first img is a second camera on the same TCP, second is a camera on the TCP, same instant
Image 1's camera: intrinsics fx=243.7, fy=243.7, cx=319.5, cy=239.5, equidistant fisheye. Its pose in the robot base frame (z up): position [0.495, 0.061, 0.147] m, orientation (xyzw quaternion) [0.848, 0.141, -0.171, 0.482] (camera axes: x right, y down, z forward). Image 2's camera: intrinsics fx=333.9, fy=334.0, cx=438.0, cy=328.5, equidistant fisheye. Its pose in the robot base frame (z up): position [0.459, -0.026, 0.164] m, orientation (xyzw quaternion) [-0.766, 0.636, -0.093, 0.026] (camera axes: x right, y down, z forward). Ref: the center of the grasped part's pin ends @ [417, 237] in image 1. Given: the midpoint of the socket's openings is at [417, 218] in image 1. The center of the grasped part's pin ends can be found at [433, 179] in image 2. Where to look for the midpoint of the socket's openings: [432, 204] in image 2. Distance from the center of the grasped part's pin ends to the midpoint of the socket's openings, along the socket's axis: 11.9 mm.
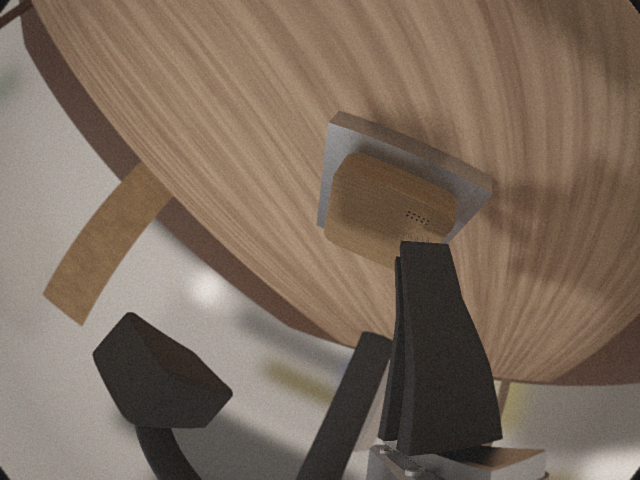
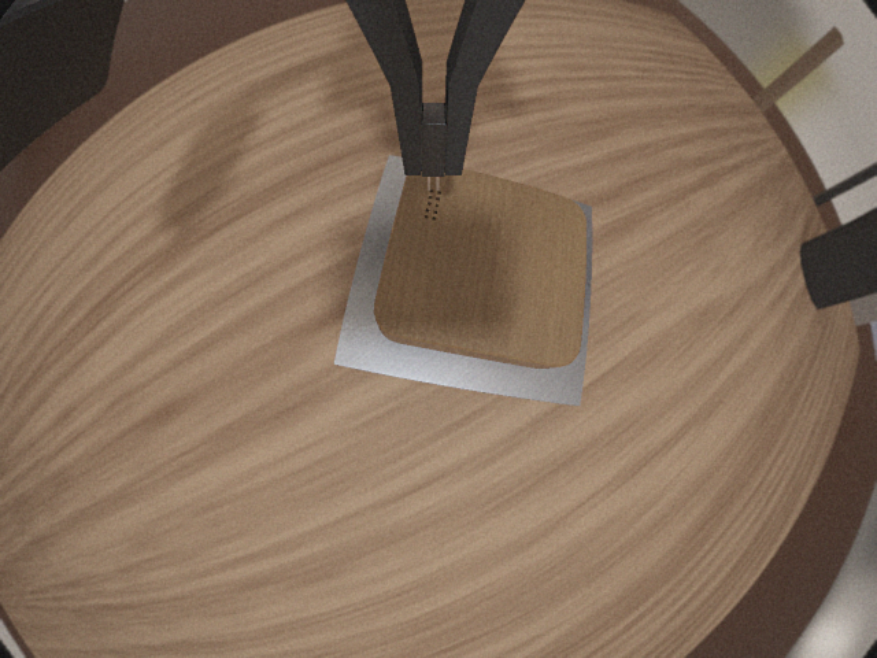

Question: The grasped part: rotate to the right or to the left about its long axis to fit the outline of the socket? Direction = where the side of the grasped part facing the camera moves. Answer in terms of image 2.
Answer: left
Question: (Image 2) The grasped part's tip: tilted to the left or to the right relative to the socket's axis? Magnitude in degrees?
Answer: 8° right
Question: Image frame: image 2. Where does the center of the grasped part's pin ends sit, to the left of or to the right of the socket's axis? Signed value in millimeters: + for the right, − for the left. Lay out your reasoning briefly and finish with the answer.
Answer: Tip at [433, 179], socket at [432, 204]
Gap along the axis ≈ 11.9 mm
Pushed straight in, it lands at [429, 199]
Its miss has a component of 4.0 px to the left
Scale that way ≈ 3.07 px/mm
Offset = 4.0 / 3.07 = 1.3 mm
=> -1.3
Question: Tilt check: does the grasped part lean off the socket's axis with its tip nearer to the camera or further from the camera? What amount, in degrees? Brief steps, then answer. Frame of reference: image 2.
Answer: Tip at [433, 179]
20 mm back along its center line: [433, 120]
If it were straight, that would be at [441, 135]
The difference has a component of 16.5 px further from the camera
At about 2.71 px/mm, that's 16.5 / 2.71 = 6.1 mm
Its rear end leans asin(6.1 / 20) = 18° that way, so its tip points nearer to the camera
=> 18° nearer
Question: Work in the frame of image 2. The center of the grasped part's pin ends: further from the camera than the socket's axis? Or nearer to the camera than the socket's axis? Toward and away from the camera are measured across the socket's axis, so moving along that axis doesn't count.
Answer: further
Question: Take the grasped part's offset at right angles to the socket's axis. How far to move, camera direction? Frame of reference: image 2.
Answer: 1.6 mm toward the camera.
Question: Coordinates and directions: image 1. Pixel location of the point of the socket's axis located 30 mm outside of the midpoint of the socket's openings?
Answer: [402, 272]
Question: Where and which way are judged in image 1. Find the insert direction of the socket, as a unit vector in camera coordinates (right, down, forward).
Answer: [0.42, -0.77, 0.48]
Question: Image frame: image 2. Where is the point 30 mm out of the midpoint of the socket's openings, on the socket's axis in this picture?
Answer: [444, 145]
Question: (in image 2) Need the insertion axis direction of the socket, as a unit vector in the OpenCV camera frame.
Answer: [-0.11, 0.16, 0.98]
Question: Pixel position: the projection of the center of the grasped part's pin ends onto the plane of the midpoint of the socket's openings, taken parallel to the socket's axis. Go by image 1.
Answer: [421, 218]
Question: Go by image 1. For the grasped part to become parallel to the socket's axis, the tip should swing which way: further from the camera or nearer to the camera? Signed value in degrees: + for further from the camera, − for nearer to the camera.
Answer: -4
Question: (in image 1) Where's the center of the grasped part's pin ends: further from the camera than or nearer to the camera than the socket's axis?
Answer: nearer
